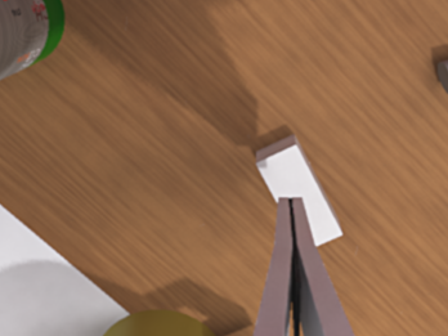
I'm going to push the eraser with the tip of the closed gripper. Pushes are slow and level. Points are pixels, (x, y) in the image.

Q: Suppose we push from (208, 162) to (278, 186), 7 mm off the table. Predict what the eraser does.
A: It slides, and turns clockwise by about 20° (seen from above).
